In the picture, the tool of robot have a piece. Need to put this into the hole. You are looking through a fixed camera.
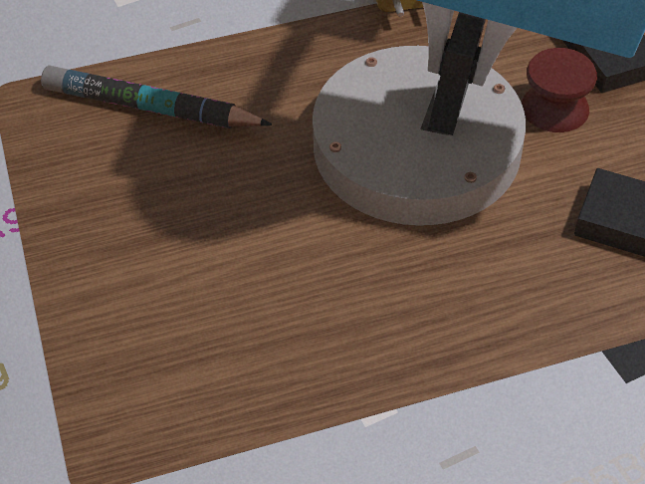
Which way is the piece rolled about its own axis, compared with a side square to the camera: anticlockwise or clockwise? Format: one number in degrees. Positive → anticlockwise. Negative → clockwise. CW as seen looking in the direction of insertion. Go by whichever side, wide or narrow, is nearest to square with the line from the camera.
-3
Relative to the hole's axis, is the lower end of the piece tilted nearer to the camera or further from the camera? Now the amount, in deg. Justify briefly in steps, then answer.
If it were straight, the piece would be seen about 45° from end-on
It's seen about 43° from end-on
Its upper end leans 45 - 43 = 2° nearer to the camera, so its lower end points further from the camera
So: 2 deg further
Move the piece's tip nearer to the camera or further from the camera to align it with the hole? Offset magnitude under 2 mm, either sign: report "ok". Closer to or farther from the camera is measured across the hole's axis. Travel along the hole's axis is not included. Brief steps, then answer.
Lower end at (448, 107), hole at (443, 107)
Gap along the axis ≈ 3.0 mm
Pushed straight in, it lands at (447, 111)
Its miss has a component of 4.0 px nearer to the camera
Scale that way ≈ 1.29 px/mm
Offset = 4.0 / 1.29 = 3.1 mm
So: further
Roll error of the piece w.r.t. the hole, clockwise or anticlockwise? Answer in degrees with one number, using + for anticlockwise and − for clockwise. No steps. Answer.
1
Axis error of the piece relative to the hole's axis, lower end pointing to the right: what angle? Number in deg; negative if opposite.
-6
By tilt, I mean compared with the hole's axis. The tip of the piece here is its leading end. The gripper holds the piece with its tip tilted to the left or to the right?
The tip is tilted to the left.
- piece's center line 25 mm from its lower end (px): (455, 76)
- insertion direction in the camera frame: [0.00, 0.62, 0.79]
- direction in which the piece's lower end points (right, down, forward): [-0.10, 0.57, 0.81]
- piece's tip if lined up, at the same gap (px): (443, 103)
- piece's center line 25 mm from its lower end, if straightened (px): (451, 75)
